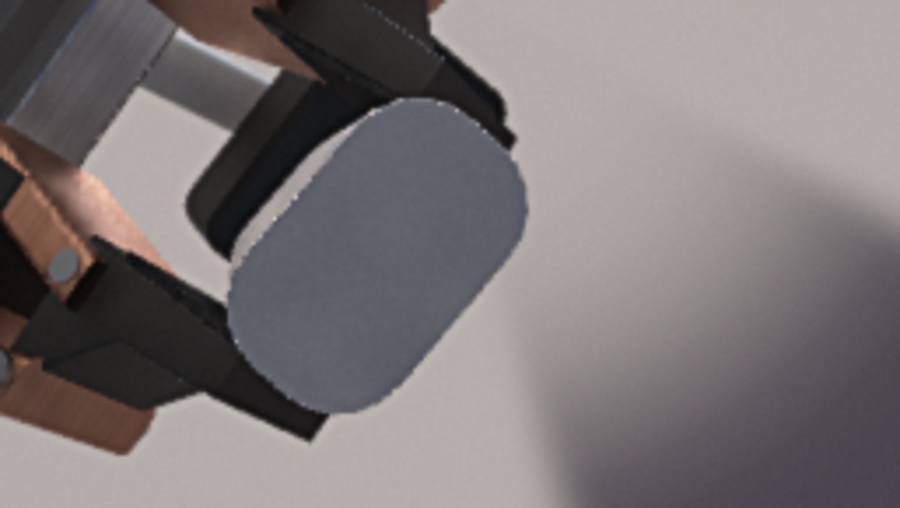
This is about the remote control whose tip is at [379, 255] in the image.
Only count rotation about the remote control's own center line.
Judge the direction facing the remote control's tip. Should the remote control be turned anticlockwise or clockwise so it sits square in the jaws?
anticlockwise
